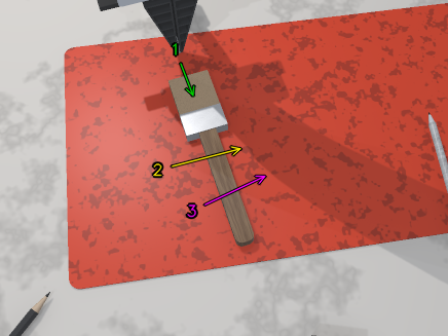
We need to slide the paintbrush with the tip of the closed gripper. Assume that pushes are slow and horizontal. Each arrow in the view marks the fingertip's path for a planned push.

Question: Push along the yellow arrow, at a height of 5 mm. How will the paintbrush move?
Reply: It slides, and turns counterclockwise by about 25° (seen from above).
